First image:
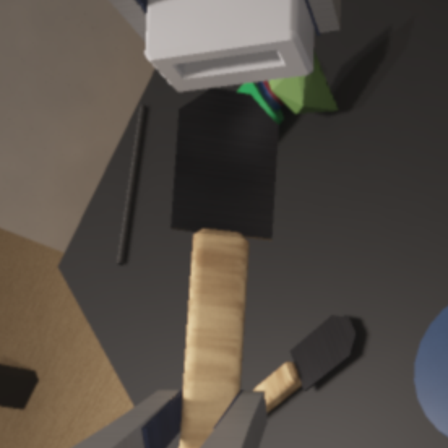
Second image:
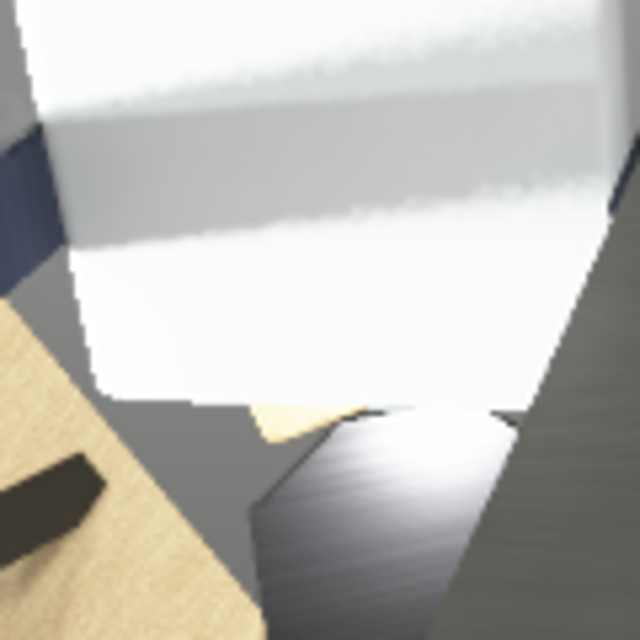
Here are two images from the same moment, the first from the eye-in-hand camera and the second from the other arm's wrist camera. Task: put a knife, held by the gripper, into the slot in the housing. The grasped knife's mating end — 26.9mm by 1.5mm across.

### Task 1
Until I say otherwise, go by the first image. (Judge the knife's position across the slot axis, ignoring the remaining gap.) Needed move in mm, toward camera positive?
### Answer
1.9 mm

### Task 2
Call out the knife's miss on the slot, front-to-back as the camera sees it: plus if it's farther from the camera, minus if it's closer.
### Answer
+1.9 mm

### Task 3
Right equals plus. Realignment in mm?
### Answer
-1.2 mm

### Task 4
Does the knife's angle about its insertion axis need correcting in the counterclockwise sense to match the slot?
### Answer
Yes.

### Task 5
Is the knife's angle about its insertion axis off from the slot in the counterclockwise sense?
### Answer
No.

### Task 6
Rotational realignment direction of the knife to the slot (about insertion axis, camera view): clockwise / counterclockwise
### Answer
counterclockwise

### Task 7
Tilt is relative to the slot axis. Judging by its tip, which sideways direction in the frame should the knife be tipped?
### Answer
Left

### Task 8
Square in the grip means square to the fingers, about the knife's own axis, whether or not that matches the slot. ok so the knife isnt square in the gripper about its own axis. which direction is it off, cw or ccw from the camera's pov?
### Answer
cw

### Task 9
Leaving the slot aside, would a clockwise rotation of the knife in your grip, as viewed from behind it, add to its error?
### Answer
Yes
